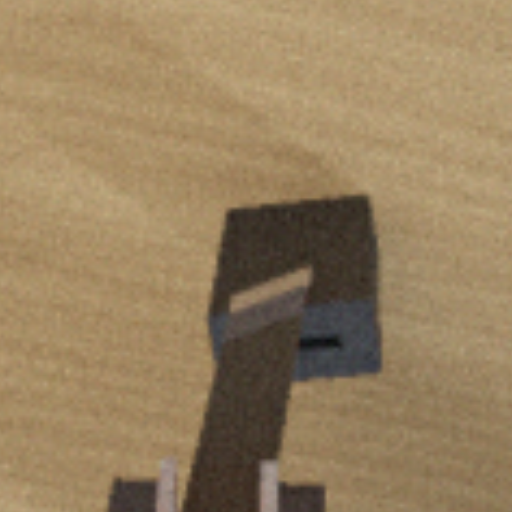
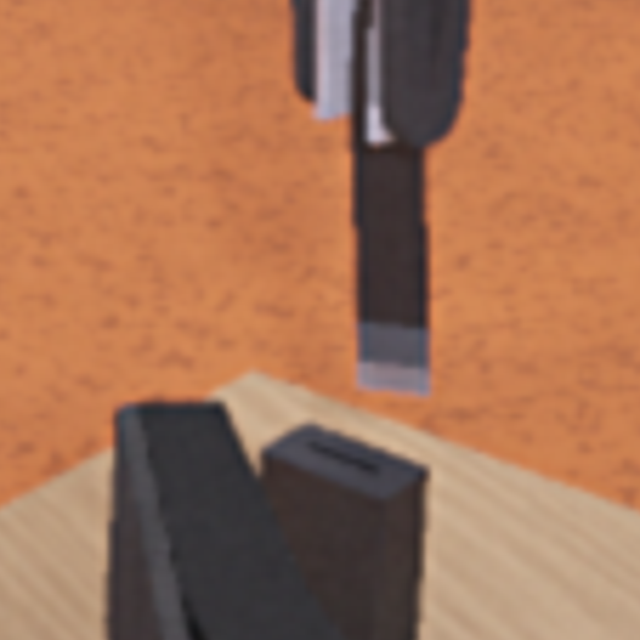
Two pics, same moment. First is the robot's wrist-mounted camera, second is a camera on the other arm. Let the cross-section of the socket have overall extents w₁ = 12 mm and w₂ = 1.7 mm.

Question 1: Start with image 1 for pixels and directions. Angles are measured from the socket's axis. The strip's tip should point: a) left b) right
a

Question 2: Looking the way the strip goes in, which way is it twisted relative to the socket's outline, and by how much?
Counterclockwise, 18.4°

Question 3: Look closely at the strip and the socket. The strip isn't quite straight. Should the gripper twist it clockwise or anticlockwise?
clockwise

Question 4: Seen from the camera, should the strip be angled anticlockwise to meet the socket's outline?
No

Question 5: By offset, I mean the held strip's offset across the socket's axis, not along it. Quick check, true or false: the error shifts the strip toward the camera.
True

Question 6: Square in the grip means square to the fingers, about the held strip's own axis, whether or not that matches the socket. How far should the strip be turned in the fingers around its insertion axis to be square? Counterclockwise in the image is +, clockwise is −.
-28.1°

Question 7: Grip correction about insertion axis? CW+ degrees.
+28.1°

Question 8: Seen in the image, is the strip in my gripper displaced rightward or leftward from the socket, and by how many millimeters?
Leftward, 4 mm

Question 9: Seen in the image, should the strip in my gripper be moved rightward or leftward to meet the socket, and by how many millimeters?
Rightward, 4 mm

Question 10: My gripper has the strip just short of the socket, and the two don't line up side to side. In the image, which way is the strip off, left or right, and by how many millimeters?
Left, 4 mm
